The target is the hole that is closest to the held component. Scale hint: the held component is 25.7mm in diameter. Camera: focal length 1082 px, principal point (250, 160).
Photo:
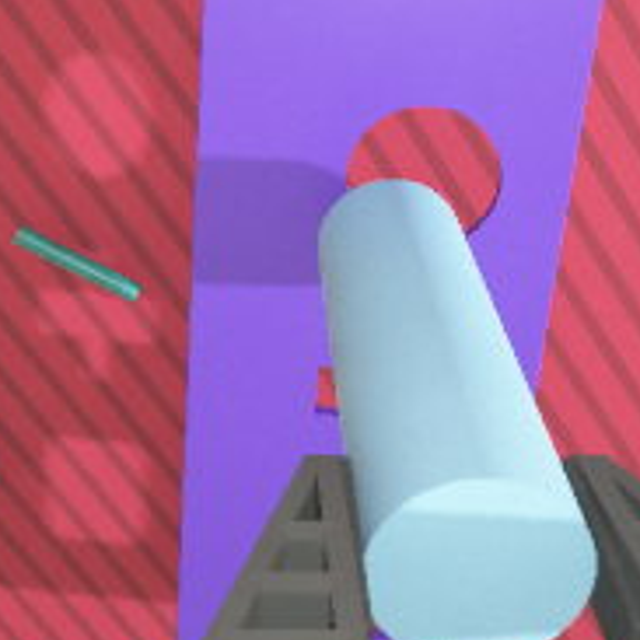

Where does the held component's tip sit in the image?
(389, 245)

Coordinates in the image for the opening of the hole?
(423, 179)

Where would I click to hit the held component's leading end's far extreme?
(398, 307)

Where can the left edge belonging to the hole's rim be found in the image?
(346, 189)

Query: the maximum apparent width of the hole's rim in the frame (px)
156 px

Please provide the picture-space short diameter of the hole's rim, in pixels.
143 px

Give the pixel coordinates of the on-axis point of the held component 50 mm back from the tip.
(432, 406)

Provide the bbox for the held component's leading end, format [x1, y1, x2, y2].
[317, 179, 460, 307]

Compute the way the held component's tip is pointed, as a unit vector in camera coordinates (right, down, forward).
[0.00, -0.37, 0.93]

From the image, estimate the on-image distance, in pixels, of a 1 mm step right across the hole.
5.5

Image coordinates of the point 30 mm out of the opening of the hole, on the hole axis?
(436, 248)

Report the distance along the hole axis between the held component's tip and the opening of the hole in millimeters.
7.9 mm

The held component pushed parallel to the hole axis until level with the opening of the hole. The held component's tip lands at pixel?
(387, 227)

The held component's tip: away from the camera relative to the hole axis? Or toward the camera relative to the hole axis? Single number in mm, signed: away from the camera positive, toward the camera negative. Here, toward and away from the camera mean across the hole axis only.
8.5

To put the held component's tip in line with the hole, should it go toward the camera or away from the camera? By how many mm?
toward, 8.5 mm

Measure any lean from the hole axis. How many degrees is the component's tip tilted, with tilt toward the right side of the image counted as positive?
-4.3°

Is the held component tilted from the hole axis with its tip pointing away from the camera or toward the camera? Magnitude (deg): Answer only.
toward, 2.3°

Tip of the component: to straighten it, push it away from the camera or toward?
Away

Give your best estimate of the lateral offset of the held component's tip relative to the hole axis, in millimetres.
11.5 mm

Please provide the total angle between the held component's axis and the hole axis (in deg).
4.8°
